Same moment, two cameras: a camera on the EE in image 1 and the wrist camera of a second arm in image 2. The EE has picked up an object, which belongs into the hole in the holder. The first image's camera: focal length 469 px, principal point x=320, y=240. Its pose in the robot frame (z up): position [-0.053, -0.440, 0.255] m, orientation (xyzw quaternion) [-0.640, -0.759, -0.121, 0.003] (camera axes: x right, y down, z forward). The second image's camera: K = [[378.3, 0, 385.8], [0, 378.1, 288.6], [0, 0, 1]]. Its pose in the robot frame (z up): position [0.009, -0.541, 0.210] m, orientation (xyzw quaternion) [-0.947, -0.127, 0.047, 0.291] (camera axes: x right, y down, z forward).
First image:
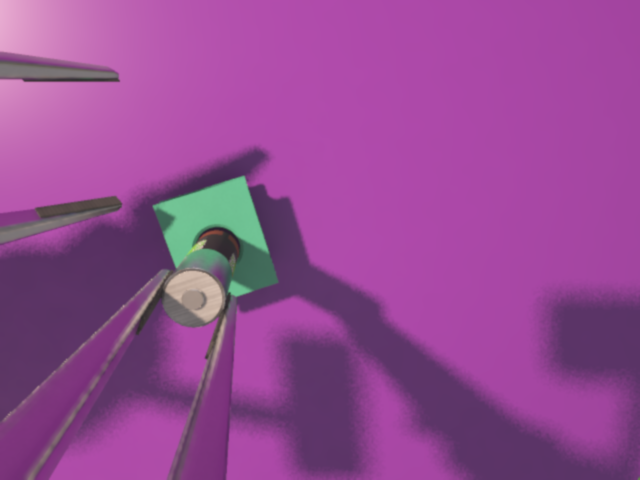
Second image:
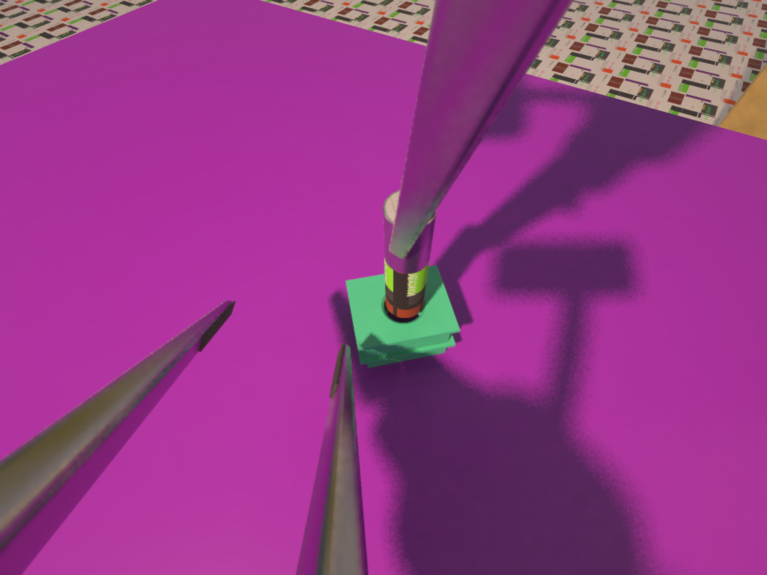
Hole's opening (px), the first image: x=217, y=249
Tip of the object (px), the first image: x=217, y=251
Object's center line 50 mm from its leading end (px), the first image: x=200, y=284
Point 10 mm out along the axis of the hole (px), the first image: x=216, y=253
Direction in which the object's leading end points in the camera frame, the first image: [-0.11, -0.19, 0.98]
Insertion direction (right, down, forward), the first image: [-0.16, -0.18, 0.97]
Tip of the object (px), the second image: x=404, y=301
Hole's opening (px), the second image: x=403, y=304
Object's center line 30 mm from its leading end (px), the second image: x=406, y=266
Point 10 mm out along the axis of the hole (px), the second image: x=403, y=293
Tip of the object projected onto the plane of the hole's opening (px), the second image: x=404, y=304
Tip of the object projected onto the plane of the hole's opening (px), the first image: x=217, y=250

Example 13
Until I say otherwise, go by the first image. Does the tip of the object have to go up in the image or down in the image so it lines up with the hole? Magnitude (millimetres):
Up, 0.5 mm

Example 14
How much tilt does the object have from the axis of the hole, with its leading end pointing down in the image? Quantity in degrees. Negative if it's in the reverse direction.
0
